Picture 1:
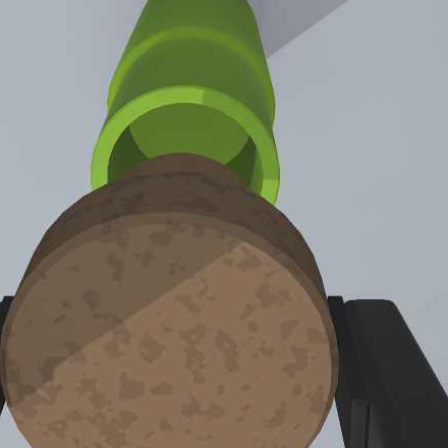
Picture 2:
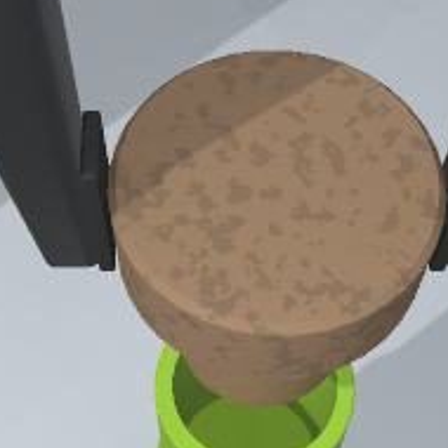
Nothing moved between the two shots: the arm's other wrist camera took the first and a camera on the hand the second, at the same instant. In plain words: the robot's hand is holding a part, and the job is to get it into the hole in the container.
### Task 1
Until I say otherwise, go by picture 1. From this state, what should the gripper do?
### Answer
It's lined up and straight, so push it straight in.
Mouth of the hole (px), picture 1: (185, 177)
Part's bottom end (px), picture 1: (180, 226)
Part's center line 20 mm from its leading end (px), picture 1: (175, 288)
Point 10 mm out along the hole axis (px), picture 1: (183, 198)
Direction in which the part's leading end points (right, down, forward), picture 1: [0.00, -0.26, 0.96]
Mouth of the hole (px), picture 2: (254, 384)
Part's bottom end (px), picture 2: (260, 330)
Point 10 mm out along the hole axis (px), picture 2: (257, 360)
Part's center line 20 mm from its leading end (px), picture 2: (267, 265)
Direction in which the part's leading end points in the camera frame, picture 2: [0.00, 0.38, 0.92]
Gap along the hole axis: 21.6 mm
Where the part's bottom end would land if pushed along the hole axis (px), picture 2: (254, 384)
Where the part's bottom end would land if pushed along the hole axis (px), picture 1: (185, 177)
